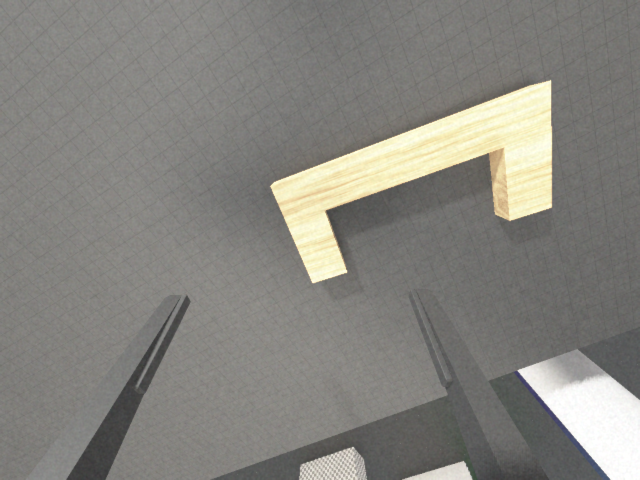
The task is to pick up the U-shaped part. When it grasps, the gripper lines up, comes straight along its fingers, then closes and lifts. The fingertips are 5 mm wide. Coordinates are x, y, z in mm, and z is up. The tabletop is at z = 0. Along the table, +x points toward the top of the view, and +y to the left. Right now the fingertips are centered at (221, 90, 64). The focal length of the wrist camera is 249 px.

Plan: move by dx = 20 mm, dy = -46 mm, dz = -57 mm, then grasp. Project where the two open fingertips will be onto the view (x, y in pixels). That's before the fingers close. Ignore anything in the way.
(300, 215) and (455, 211)

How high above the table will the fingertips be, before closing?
7 mm

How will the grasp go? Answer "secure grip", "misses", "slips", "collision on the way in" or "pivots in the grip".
collision on the way in
